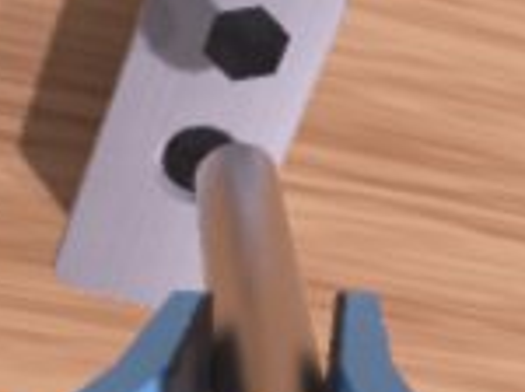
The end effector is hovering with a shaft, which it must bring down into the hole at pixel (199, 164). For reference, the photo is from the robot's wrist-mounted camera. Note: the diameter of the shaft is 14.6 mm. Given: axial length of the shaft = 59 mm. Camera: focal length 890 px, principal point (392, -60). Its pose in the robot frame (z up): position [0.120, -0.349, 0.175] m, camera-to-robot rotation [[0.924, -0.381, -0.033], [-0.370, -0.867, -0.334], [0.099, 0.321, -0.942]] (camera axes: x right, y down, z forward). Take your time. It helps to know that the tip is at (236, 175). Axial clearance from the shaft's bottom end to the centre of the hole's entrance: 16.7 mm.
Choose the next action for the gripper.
Tilt the shaft's back end 8° to the left, pivoting on its tip. Shift the shaft 7.1 mm to the left and 9.5 mm further from the camera. Then push it straight in.
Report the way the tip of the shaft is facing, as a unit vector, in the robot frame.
[-0.13, 0.06, -0.99]
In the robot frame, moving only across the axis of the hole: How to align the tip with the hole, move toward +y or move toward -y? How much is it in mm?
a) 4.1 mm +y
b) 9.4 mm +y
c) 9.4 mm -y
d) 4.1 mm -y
d
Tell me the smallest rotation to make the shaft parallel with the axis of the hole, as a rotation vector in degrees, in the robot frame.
[-4, -8, 0]
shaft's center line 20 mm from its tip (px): (246, 245)
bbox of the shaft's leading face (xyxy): [199, 144, 272, 206]
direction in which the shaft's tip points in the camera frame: [-0.24, -0.32, 0.92]
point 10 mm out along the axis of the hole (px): (194, 194)
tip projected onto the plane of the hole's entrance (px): (241, 127)
